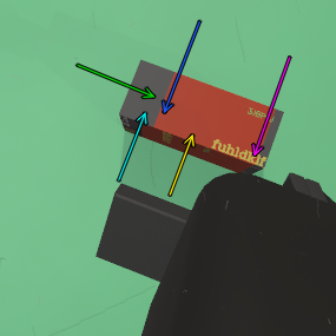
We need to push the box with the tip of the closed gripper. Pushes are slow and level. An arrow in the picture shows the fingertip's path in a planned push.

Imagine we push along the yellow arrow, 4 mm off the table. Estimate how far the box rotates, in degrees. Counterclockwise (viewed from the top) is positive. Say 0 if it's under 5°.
0
